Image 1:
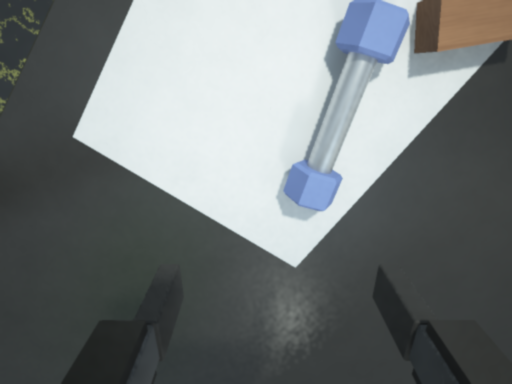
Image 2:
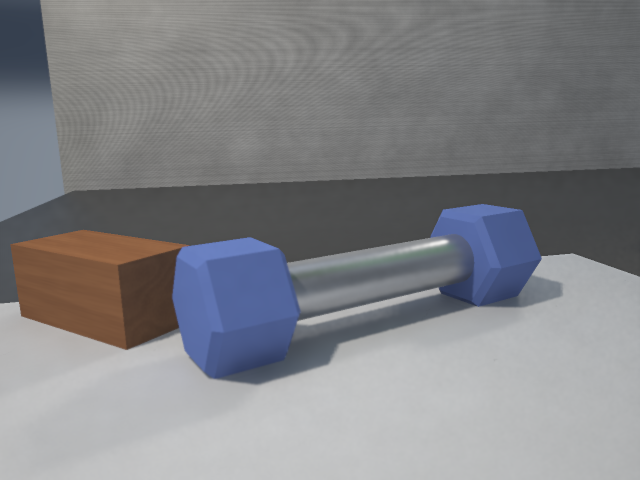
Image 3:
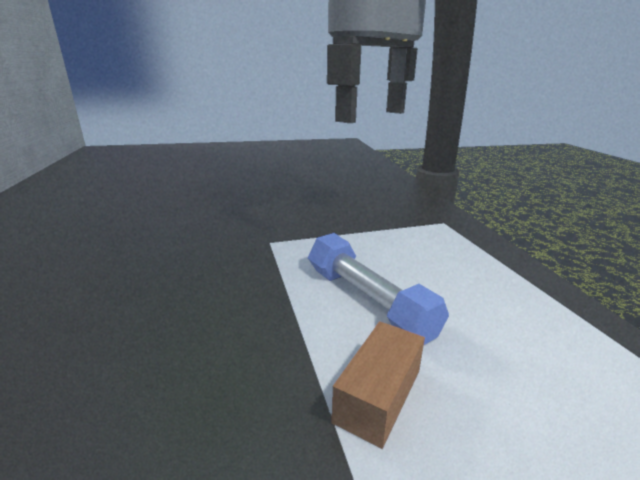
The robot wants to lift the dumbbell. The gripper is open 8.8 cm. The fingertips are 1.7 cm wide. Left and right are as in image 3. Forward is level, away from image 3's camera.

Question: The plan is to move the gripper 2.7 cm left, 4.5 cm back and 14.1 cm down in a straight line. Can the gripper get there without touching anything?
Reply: Yes
